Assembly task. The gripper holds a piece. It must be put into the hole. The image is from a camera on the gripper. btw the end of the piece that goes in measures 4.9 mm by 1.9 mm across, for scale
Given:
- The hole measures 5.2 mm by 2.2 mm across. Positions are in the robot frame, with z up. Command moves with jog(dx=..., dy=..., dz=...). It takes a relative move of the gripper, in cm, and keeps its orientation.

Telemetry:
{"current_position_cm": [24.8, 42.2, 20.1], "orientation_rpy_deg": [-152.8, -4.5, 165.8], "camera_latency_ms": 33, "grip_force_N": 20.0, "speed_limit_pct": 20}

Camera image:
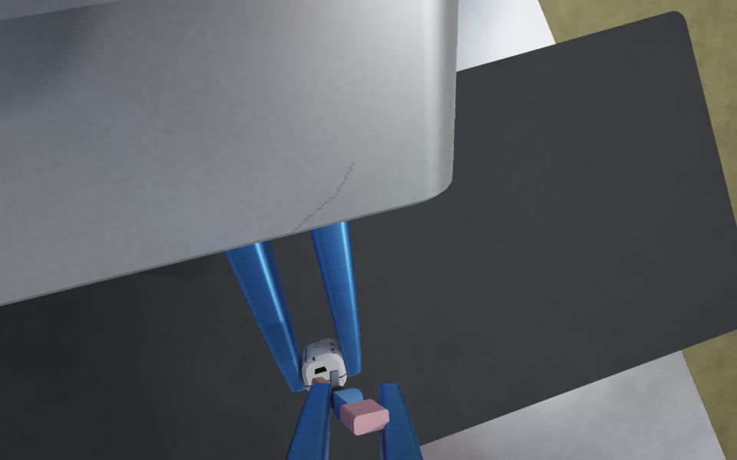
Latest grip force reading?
20.0 N

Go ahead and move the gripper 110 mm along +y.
jog(dx=0.0, dy=11.0, dz=0.0)
